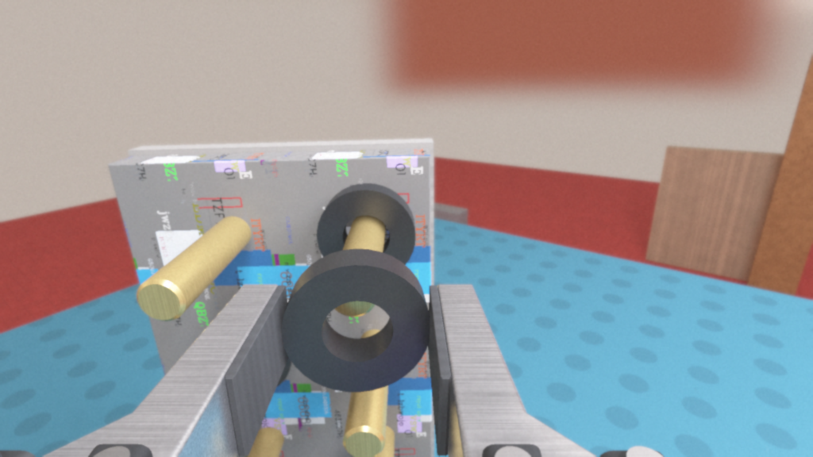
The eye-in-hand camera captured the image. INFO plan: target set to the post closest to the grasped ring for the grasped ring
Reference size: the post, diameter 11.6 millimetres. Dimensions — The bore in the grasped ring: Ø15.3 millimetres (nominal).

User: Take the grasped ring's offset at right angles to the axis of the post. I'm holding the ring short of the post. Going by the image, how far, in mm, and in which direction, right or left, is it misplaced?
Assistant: 2 mm, right
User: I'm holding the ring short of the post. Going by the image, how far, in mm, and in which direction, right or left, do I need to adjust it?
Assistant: 2 mm, left
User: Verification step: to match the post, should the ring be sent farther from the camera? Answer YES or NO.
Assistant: NO
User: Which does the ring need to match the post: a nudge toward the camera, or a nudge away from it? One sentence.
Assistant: It needs a nudge toward the camera.
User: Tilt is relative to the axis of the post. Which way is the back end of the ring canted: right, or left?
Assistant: It's canted right.
